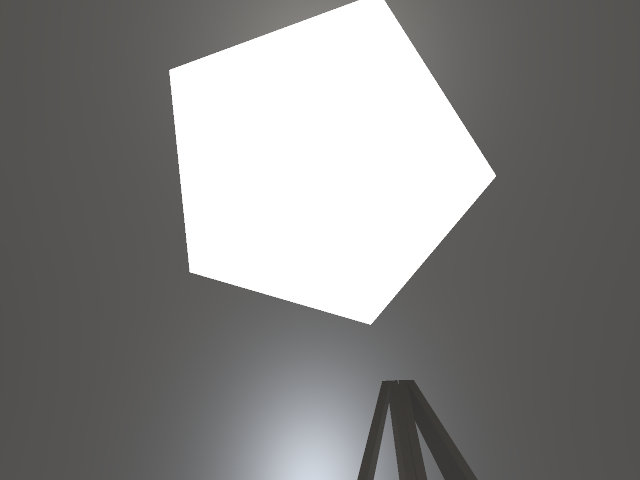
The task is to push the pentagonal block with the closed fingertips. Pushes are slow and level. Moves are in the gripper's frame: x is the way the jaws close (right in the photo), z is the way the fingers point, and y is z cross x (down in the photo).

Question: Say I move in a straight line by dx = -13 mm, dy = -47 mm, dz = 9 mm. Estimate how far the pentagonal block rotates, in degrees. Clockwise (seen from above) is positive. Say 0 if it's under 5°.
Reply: 0

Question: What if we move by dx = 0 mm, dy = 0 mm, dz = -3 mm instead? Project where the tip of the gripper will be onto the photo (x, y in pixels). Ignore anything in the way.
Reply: (399, 402)
